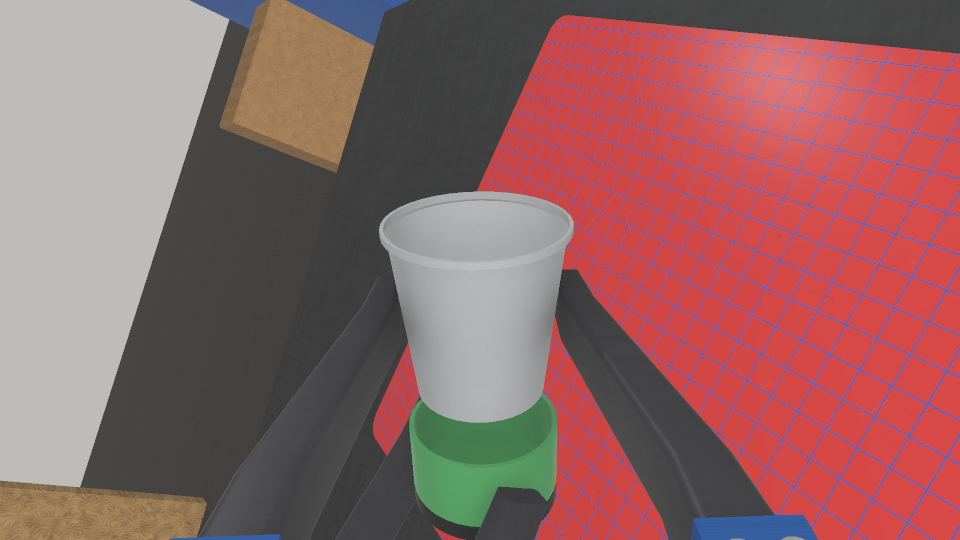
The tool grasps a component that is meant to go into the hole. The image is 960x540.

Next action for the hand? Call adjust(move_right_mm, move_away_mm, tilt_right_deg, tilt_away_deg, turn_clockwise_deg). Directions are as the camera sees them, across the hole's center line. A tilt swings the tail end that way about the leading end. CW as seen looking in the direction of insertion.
adjust(0.3, -1.6, 0, 0, 0)
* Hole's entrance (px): (483, 417)
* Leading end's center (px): (481, 384)
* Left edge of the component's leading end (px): (418, 386)
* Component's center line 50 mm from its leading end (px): (476, 226)
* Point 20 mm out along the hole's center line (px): (481, 361)
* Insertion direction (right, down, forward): [0.03, 0.91, 0.42]
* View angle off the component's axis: 56°
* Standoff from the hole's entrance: 11.0 mm
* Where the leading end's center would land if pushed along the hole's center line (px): (482, 414)
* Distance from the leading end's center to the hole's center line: 1.7 mm
